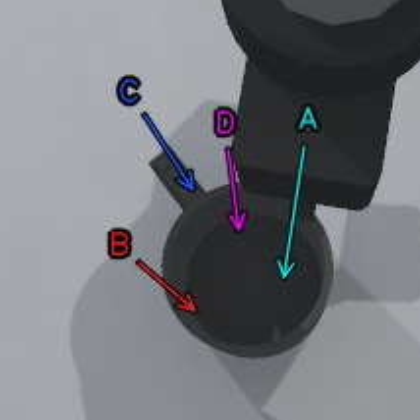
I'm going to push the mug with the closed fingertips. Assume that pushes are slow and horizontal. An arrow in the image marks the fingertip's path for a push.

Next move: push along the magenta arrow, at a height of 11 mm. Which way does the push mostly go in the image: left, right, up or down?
down

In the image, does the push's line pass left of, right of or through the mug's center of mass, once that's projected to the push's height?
Through it

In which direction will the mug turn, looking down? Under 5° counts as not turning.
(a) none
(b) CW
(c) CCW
a
